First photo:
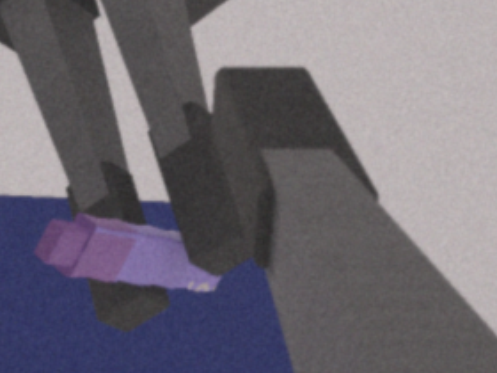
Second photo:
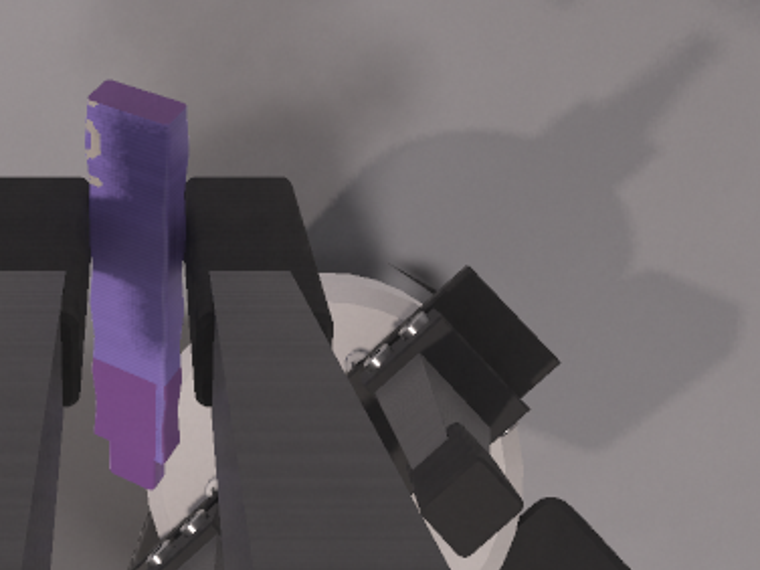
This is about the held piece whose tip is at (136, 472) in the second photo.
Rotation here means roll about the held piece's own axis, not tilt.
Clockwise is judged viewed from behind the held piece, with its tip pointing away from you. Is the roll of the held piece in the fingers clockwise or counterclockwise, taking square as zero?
clockwise
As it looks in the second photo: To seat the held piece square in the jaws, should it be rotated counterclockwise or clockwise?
counterclockwise
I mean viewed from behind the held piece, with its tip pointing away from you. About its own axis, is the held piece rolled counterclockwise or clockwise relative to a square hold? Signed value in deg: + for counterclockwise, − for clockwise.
-29.7
